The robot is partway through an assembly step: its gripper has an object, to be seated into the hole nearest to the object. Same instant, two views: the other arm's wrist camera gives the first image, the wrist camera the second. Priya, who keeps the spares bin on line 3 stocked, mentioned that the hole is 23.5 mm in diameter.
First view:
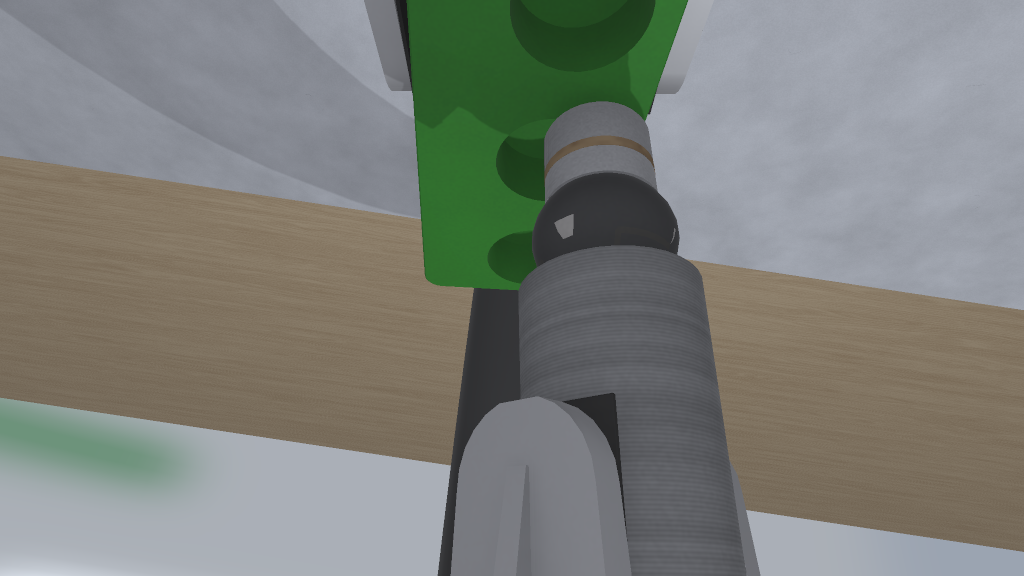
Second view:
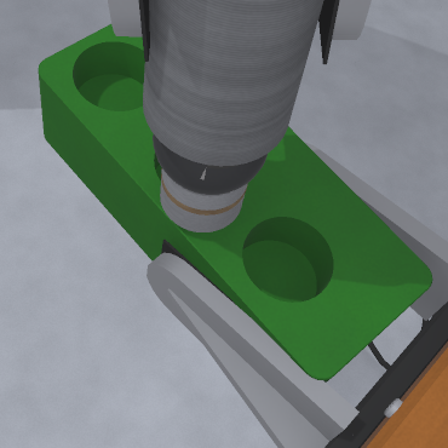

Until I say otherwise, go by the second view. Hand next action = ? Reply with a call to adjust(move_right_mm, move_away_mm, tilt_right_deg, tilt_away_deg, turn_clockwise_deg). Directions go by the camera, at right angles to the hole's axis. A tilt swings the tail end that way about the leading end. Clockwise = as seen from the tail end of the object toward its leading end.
adjust(-3.0, 11.2, 4, -2, 0)

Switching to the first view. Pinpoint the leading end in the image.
[595, 139]

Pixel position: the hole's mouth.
[551, 163]

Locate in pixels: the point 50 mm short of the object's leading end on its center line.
[615, 379]

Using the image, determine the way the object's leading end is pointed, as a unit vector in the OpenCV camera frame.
[0.01, -0.87, 0.48]

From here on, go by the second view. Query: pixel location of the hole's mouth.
[199, 163]

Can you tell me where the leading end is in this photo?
[201, 198]

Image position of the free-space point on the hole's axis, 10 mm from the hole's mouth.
[205, 141]

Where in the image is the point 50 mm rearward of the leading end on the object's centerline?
[226, 51]

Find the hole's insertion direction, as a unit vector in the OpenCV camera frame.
[-0.16, 0.41, 0.90]

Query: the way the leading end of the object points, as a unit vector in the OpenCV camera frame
[-0.10, 0.47, 0.88]

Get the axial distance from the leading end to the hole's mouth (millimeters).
1.8 mm

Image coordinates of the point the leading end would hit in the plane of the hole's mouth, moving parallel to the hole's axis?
[199, 202]

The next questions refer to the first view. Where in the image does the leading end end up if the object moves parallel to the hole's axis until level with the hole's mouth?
[595, 133]

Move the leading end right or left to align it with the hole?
Left

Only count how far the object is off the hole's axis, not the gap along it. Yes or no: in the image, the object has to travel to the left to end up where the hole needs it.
Yes

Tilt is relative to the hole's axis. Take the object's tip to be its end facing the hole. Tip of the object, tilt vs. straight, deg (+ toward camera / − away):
5°
